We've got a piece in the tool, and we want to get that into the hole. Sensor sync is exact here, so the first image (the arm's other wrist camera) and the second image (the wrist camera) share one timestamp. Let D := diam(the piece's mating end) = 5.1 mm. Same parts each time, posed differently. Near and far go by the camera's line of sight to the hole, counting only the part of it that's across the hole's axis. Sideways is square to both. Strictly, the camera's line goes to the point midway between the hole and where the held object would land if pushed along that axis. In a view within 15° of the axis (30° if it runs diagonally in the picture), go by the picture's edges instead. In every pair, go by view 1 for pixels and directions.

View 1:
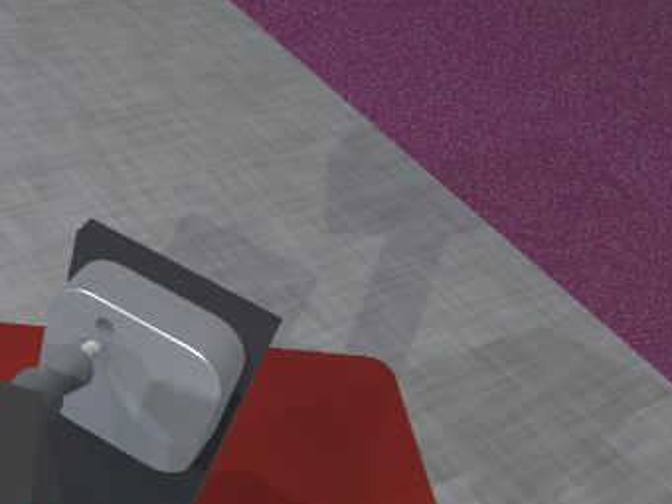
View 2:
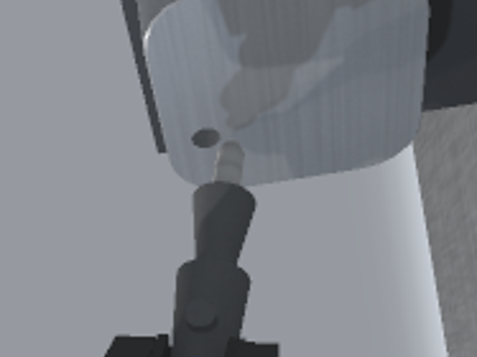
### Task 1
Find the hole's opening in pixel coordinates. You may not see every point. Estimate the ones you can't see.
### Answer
(104, 326)

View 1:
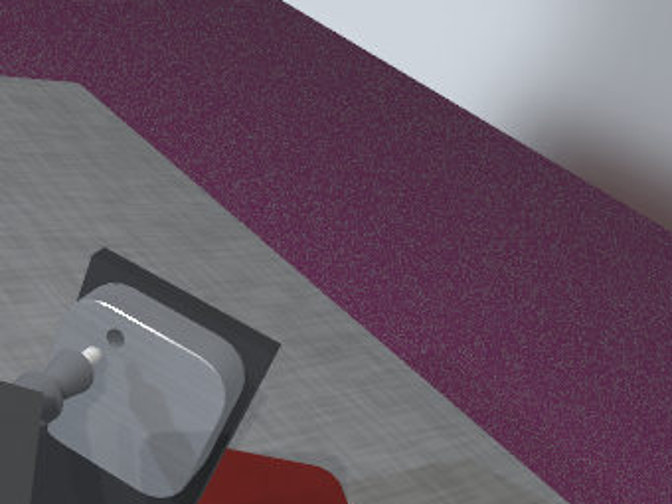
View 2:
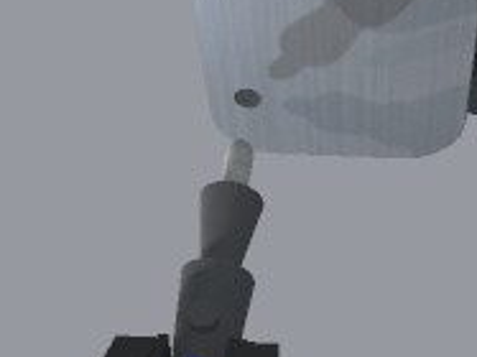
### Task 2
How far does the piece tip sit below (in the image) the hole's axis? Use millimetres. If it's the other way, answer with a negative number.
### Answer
0.1
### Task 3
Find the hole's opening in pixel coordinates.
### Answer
(115, 338)

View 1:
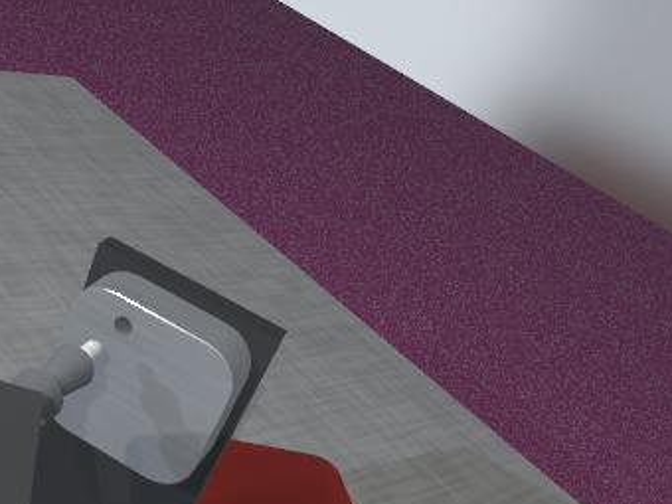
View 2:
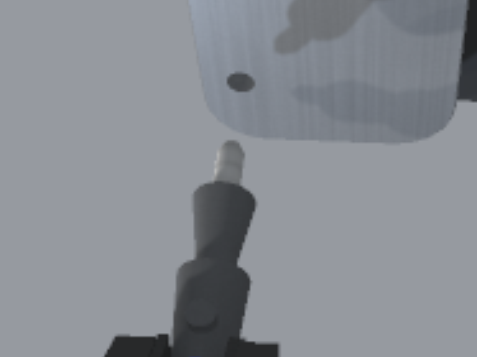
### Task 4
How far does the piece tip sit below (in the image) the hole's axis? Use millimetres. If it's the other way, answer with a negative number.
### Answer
0.0
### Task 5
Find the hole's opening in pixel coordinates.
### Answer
(123, 325)
